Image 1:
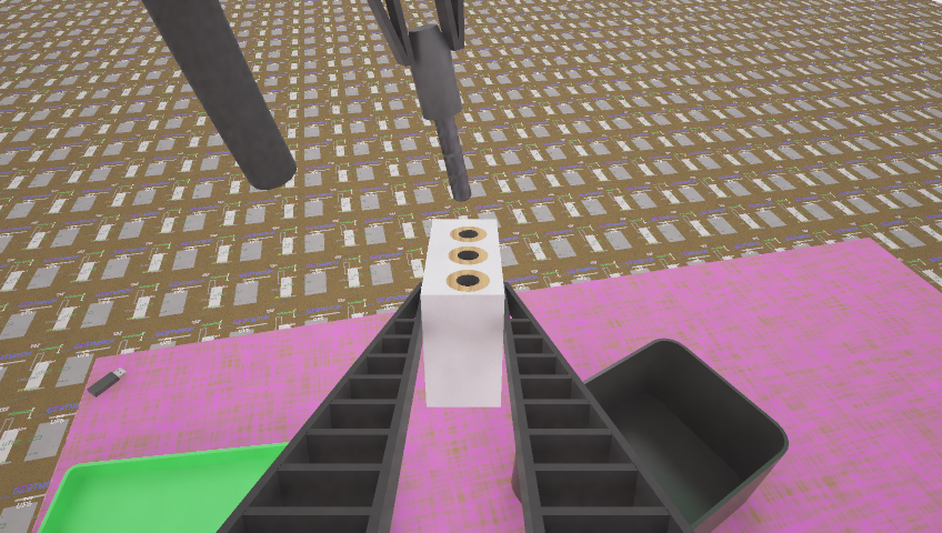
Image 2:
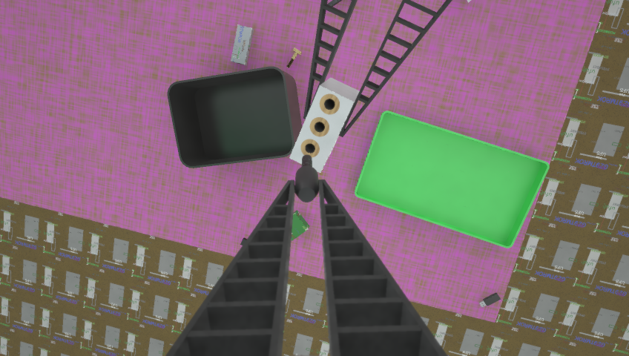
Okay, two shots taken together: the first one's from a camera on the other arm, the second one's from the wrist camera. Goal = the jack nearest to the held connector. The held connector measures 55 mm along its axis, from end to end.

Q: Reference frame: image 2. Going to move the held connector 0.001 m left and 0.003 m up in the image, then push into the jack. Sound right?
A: No. Swing the held connector's back end 13° left, pivoting on its tip. Then make that move, and slide it straight in.
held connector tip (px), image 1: (463, 198)
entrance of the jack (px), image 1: (468, 234)
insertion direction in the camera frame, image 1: [0.00, 0.88, 0.48]
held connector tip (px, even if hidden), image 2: (307, 158)
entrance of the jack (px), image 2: (310, 148)
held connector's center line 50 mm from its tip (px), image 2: (306, 191)
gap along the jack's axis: 0.012 m
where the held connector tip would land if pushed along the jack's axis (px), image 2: (311, 152)
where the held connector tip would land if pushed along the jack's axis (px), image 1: (463, 231)
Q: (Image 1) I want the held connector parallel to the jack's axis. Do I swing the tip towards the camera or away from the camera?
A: towards
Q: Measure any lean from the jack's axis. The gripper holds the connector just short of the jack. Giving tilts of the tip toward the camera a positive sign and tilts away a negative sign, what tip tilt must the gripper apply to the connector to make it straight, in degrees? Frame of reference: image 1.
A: +6°
